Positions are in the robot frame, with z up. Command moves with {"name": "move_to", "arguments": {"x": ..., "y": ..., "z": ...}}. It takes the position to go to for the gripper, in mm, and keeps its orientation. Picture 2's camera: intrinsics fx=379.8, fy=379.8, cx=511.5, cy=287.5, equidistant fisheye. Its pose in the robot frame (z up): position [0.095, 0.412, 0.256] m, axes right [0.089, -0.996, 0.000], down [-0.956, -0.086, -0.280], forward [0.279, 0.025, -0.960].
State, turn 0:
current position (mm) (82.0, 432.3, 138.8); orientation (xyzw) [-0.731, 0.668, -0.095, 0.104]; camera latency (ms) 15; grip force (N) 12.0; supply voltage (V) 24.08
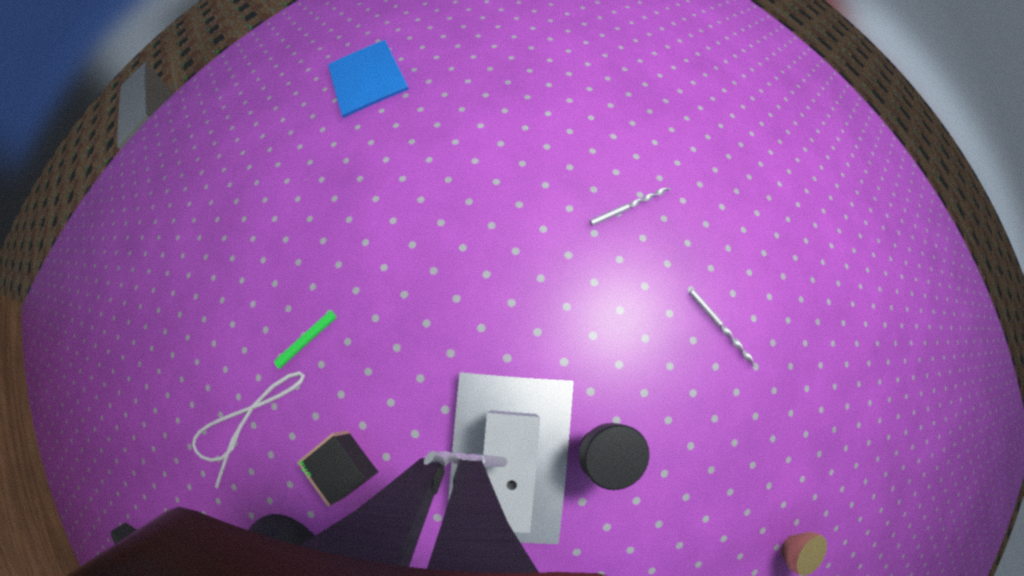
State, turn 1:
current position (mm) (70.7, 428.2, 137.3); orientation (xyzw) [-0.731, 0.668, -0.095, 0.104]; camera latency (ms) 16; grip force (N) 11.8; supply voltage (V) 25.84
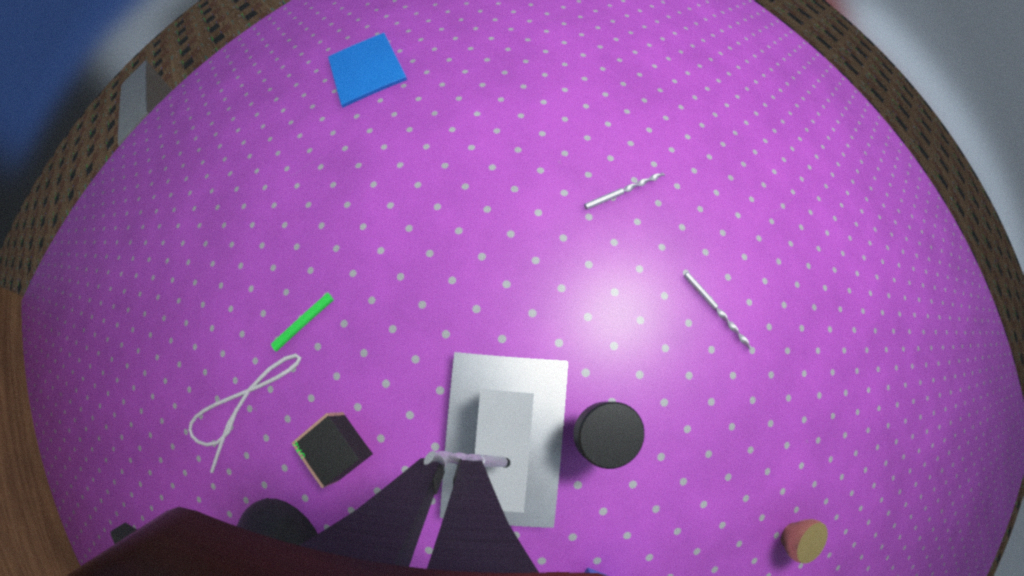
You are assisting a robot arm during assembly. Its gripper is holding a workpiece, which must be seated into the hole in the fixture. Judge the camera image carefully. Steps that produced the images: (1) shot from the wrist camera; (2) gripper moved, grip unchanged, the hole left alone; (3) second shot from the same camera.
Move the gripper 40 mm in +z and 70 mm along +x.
{"name": "move_to", "arguments": {"x": 140.7, "y": 428.2, "z": 177.3}}

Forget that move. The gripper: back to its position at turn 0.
{"name": "move_to", "arguments": {"x": 82.0, "y": 432.3, "z": 138.8}}

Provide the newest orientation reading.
[-0.731, 0.668, -0.095, 0.104]
